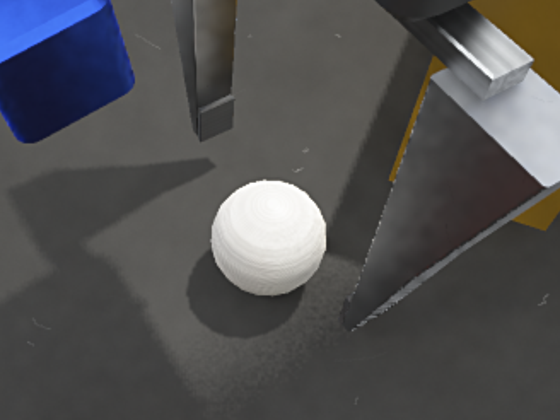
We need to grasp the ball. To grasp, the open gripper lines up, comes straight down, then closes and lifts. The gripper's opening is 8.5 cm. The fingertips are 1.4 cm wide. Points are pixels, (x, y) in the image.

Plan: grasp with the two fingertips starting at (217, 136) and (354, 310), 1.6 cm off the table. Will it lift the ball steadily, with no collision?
Yes
